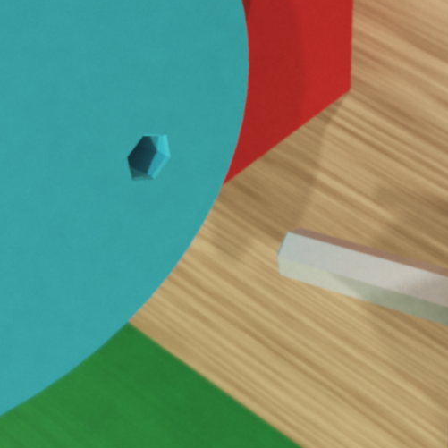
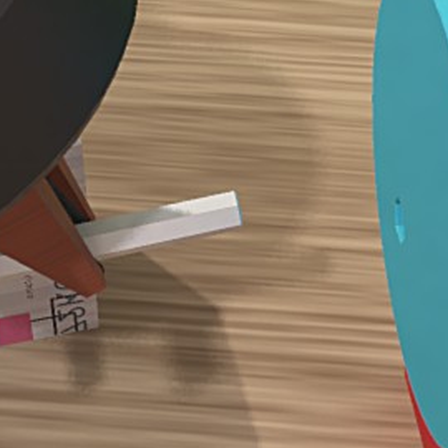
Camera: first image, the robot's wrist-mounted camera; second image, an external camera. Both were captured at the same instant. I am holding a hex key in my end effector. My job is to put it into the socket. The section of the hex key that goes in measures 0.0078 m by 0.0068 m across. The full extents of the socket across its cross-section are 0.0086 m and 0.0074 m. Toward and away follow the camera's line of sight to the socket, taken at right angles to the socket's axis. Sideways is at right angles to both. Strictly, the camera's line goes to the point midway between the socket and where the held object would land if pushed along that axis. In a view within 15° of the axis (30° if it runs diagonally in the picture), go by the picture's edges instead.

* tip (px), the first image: (287, 250)
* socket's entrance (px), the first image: (149, 157)
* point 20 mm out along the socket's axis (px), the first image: (242, 195)
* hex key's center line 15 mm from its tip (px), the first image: (376, 275)
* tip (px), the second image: (239, 209)
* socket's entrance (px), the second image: (399, 220)
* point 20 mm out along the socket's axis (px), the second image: (297, 230)
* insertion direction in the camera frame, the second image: [0.98, -0.08, 0.16]
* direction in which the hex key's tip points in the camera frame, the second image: [0.97, -0.20, 0.12]
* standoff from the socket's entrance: 31 mm
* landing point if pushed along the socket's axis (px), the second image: (395, 194)
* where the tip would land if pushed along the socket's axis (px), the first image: (141, 185)

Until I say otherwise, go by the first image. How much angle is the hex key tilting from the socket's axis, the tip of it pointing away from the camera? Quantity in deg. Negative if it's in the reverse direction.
-2

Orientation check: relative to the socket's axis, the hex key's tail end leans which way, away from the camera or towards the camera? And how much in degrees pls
2° away

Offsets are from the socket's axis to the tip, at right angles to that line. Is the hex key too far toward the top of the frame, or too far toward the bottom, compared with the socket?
Too far toward the bottom

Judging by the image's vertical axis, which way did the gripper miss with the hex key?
Down

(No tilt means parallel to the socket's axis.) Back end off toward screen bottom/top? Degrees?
Toward screen top, 7°

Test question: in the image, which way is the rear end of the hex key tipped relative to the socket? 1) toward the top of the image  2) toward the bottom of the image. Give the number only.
1

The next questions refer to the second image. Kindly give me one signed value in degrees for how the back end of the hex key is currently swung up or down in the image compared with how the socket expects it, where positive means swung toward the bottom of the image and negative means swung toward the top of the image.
+6°
